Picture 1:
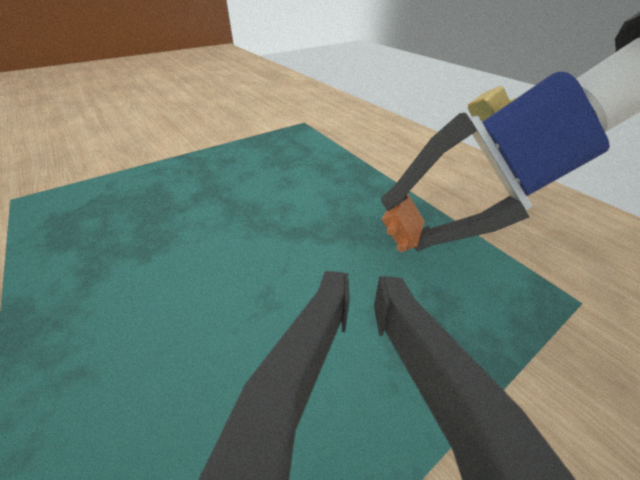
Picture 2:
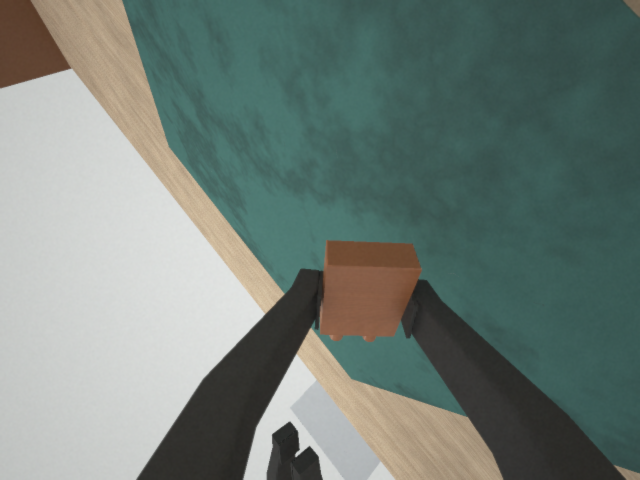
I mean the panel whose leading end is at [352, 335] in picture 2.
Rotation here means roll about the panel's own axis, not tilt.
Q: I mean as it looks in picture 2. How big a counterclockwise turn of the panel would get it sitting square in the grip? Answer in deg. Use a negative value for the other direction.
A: -4

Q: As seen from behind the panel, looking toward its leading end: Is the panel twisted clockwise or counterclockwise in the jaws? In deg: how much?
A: 4° counterclockwise
